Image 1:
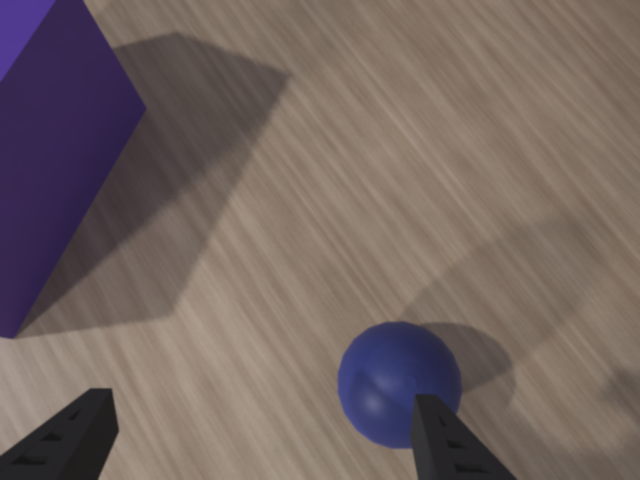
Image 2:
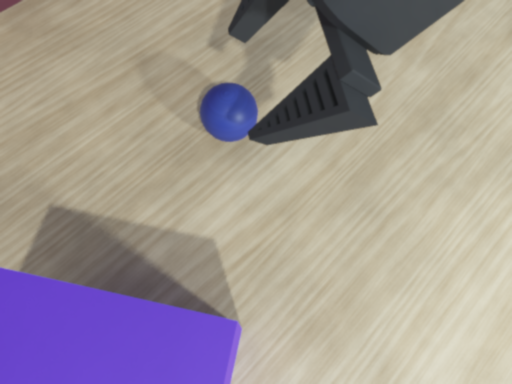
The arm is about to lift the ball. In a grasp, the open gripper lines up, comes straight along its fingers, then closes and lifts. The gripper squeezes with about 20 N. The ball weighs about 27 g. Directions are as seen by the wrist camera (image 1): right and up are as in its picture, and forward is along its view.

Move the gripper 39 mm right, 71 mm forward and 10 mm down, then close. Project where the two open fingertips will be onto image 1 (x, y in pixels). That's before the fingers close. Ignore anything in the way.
[308, 371] and [488, 374]

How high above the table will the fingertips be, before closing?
30 mm

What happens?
It's held firmly, and lifts cleanly.
